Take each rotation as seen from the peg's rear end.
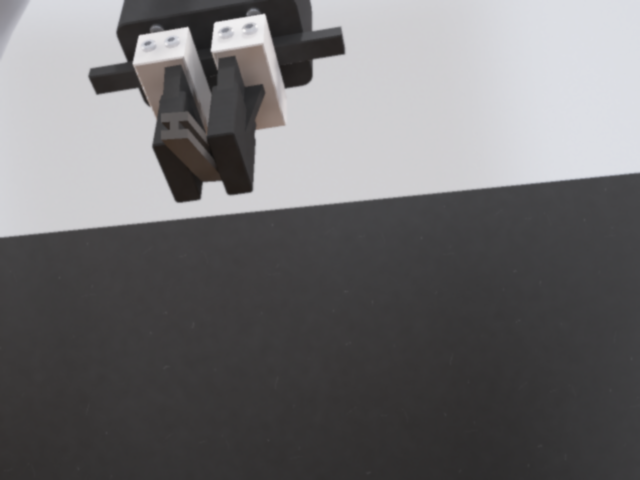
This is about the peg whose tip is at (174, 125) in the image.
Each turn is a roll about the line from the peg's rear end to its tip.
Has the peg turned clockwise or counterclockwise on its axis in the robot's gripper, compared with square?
Counterclockwise

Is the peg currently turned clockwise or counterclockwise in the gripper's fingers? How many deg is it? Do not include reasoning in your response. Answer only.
Counterclockwise, 5°
